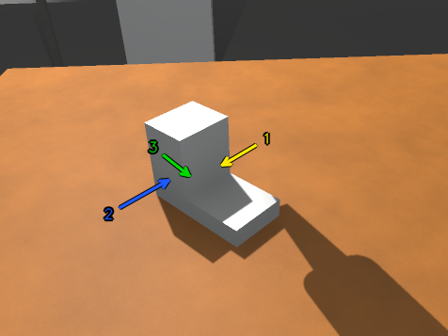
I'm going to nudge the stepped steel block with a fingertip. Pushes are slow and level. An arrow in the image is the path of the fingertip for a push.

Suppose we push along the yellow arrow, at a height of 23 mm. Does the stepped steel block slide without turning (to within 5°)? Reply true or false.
false
